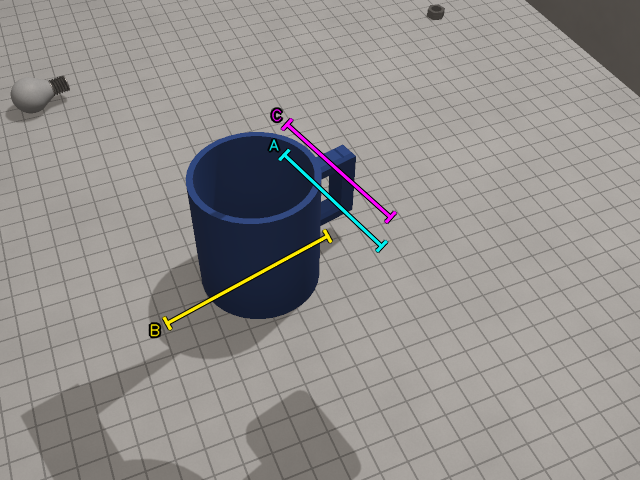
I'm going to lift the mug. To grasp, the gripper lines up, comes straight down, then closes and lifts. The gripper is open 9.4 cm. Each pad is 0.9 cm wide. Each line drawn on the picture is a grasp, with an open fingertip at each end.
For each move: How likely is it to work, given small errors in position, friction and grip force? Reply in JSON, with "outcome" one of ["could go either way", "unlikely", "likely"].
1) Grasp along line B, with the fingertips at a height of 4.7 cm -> {"outcome": "unlikely"}
